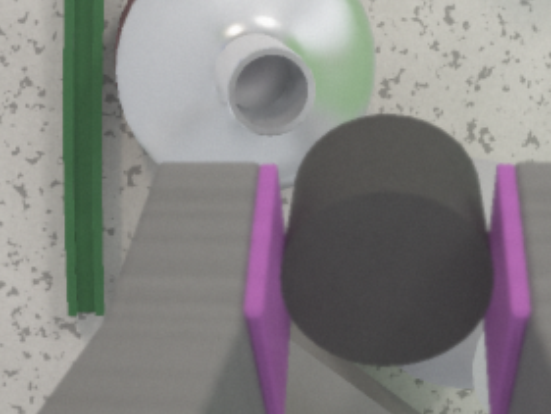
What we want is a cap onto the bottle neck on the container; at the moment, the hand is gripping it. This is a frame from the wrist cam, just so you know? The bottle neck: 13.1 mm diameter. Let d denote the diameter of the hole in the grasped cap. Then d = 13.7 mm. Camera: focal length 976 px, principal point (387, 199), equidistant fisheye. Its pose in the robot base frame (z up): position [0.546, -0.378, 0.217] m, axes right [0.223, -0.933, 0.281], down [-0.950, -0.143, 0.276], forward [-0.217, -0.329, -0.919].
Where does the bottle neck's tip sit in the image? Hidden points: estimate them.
(271, 91)
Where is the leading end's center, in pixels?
(387, 197)
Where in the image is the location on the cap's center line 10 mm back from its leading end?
(387, 254)
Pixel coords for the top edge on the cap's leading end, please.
(387, 112)
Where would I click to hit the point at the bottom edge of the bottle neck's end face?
(272, 136)
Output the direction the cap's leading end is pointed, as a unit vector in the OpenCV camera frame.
[0.00, -0.51, 0.86]
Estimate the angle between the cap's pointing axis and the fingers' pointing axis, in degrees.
18.1°
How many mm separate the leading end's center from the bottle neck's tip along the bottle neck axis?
Unclear from nearly end-on: roughly 35 to 50 mm. A side view would settle it.
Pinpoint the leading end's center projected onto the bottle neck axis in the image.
(355, 176)
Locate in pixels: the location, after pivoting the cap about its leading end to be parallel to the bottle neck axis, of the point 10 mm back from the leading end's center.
(418, 228)
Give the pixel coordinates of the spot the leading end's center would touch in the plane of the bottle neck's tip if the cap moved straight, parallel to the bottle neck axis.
(293, 106)
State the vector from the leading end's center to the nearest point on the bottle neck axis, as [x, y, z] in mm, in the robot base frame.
[1.5, 3.7, 0.0]
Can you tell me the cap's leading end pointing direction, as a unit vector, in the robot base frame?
[0.30, -0.21, -0.93]
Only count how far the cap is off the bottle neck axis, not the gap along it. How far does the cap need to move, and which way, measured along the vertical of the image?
2.3 mm toward the top
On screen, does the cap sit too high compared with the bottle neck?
No
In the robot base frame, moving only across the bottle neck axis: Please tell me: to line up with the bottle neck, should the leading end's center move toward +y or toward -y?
+y
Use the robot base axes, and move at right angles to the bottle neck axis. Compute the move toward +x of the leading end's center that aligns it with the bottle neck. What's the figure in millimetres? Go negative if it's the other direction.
1.5
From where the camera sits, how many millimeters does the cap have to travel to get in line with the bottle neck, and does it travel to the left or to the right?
3.2 mm, to the left
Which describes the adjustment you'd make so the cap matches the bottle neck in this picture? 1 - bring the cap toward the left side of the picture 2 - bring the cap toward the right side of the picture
1
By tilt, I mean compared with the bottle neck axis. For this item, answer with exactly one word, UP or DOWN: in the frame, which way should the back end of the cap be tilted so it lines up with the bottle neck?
UP
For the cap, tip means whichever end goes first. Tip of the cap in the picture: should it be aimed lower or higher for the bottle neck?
lower
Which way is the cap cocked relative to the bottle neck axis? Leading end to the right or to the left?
Right
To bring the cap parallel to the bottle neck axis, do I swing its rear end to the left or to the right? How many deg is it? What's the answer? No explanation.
Right, 15.8°
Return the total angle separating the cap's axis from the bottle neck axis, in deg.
21.4°
